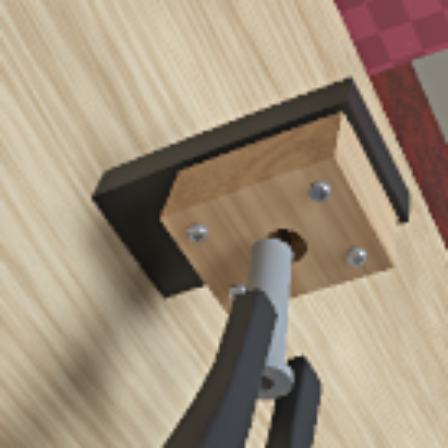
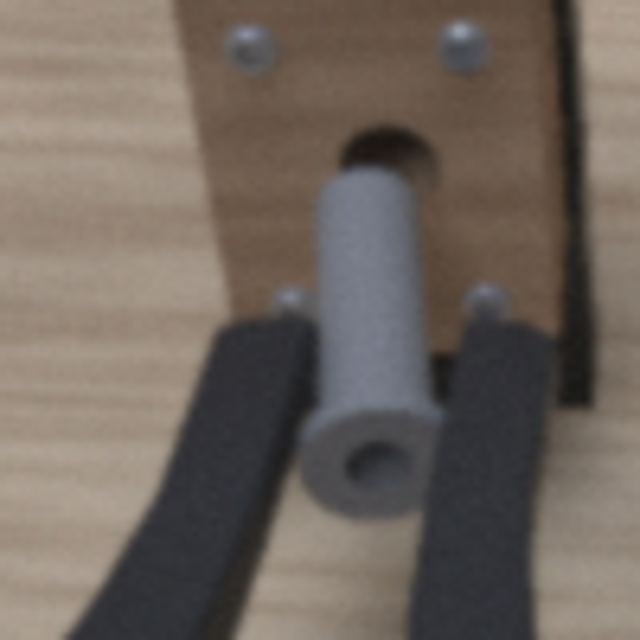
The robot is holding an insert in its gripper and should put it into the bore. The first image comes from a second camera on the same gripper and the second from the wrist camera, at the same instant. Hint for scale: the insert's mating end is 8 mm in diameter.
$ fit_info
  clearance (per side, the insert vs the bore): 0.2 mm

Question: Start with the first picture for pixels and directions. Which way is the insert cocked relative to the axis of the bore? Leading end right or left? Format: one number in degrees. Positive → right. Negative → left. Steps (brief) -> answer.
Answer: Leading end at (271, 253)
10 mm back along its center line: (267, 294)
If it were straight, that would be at (262, 288)
The difference has a component of 5.4 px right
At about 5.56 px/mm, that's 5.4 / 5.56 = 1.0 mm
Its tail end leans asin(1.0 / 10) = 6° that way, so its leading end points left
Final answer: -6
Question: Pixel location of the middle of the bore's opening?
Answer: (285, 246)
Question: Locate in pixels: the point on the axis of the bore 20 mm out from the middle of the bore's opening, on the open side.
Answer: (270, 318)
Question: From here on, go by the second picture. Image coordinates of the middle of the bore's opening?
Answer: (390, 167)
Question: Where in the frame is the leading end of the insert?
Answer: (366, 209)
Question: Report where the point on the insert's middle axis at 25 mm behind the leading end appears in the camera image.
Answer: (376, 423)
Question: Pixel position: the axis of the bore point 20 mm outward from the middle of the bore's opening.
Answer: (358, 332)
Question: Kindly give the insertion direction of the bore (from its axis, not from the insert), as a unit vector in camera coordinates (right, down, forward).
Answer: [-0.06, -0.58, 0.81]
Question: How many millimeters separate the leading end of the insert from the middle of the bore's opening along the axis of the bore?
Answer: 3.3 mm
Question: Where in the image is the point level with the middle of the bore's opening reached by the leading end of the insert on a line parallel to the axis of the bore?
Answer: (371, 184)
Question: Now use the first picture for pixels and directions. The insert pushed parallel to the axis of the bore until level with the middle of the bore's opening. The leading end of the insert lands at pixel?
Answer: (273, 242)
